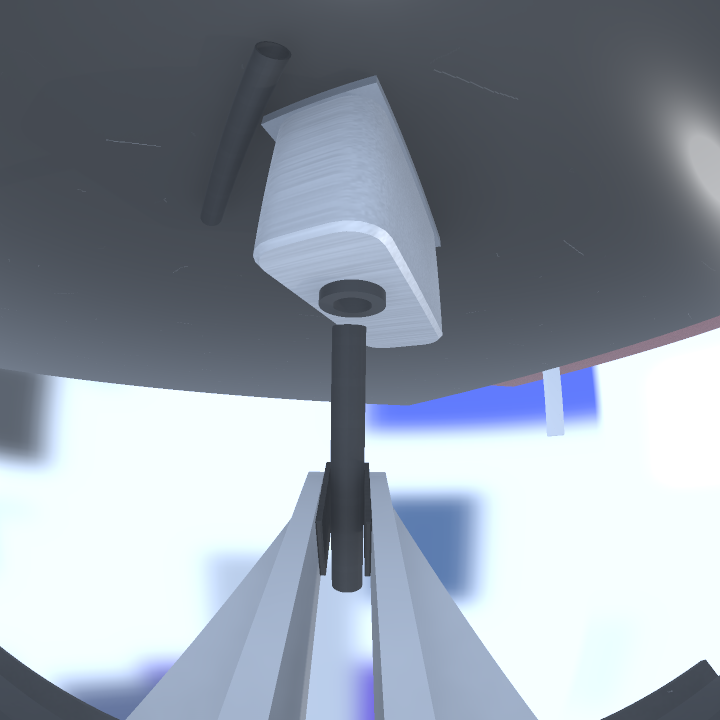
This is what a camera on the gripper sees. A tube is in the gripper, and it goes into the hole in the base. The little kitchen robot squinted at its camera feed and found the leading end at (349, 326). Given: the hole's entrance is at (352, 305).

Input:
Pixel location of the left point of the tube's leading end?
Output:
(332, 326)

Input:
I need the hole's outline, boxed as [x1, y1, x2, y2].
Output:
[332, 297, 372, 313]

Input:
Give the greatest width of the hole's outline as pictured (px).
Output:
40 px

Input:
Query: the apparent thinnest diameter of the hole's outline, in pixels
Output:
15 px

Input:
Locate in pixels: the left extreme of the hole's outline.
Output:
(332, 305)

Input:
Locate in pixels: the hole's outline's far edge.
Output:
(352, 313)

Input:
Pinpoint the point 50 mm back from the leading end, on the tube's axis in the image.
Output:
(347, 504)

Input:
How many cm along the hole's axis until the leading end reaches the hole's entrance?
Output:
0.4 cm

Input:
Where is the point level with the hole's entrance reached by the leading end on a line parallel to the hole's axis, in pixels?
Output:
(349, 312)

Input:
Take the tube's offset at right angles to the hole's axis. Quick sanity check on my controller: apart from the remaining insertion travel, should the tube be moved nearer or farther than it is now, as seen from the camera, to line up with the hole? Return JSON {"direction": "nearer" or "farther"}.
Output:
{"direction": "nearer"}

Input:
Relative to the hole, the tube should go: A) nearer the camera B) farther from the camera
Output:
A

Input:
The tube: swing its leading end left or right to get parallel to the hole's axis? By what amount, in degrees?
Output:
0°

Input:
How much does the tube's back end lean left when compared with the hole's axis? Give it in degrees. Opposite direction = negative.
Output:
0

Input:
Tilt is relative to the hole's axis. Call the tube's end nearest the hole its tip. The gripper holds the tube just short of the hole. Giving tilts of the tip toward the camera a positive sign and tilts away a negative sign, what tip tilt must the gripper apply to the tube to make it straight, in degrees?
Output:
-11°

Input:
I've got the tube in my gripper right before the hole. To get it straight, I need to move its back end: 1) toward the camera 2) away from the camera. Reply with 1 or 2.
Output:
1

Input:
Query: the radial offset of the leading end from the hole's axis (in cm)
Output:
0.5 cm
